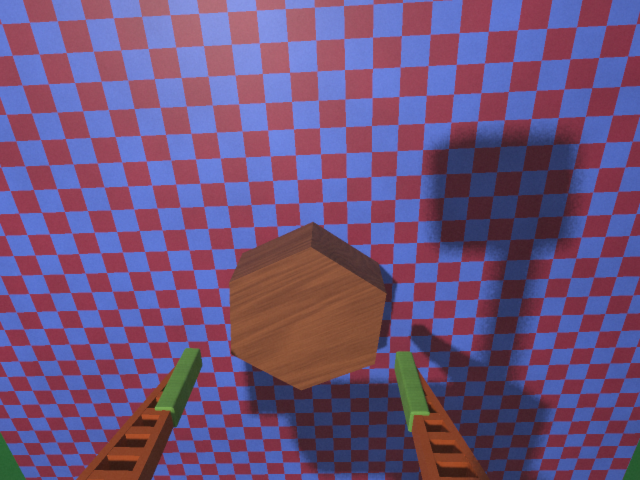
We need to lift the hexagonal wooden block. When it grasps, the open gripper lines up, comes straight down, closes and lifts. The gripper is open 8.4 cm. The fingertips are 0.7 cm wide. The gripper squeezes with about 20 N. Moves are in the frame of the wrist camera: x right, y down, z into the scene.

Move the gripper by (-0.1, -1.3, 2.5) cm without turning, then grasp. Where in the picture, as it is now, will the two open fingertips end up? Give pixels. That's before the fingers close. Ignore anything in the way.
(216, 316) and (384, 318)

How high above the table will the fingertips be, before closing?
1.9 cm

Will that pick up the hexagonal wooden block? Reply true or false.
true
